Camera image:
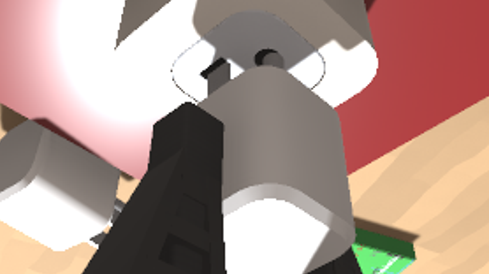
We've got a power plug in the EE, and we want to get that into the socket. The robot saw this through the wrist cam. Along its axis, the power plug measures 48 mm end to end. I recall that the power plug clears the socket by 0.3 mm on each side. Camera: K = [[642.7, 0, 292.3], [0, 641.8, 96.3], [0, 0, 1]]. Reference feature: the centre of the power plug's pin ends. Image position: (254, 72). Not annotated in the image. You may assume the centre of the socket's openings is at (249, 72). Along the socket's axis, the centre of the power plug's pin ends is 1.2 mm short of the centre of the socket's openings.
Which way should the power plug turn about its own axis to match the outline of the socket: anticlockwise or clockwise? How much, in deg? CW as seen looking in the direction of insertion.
0.0 deg
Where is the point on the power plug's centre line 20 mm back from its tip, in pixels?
(255, 136)
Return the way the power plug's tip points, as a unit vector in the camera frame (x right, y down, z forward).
[-0.05, -0.70, 0.71]
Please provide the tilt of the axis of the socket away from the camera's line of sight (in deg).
42.1 deg
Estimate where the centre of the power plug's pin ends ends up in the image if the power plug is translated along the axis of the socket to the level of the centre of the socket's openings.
(254, 68)
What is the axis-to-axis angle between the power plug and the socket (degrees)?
0.4 deg
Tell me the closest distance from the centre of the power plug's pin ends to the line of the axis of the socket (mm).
2 mm
